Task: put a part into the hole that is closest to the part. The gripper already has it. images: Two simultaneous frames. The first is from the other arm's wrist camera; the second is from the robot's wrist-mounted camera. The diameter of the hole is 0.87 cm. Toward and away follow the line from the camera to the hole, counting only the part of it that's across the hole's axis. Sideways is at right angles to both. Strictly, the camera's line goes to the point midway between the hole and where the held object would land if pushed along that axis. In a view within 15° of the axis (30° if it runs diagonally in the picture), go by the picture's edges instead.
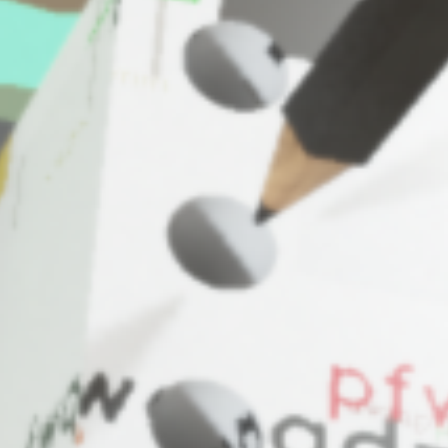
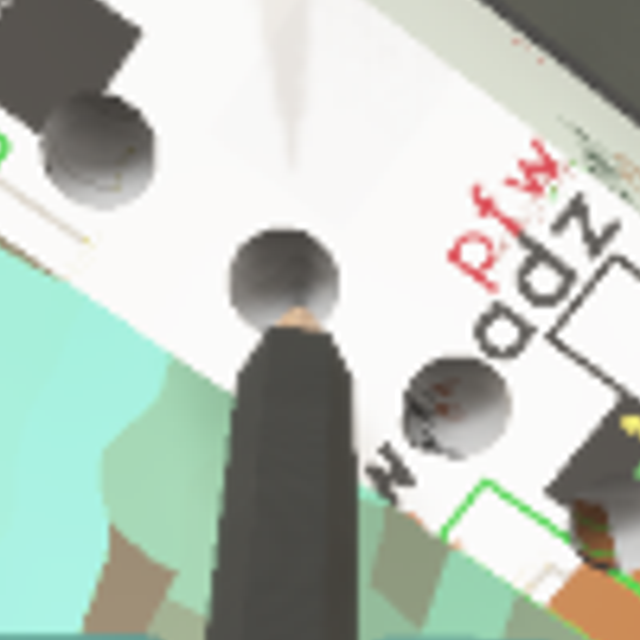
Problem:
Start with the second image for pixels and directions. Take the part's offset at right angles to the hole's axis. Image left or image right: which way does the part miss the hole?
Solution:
Image right
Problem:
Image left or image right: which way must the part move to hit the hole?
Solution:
Image left
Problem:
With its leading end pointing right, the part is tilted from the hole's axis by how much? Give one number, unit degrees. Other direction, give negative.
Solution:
0
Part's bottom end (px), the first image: [258, 221]
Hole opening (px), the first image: [221, 242]
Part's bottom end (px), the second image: [300, 308]
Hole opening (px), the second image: [283, 283]
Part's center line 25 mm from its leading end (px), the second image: [293, 429]
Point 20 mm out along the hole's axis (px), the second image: [277, 373]
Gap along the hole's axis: 5.8 mm
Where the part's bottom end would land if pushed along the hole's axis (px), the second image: [301, 284]
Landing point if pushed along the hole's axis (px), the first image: [230, 256]
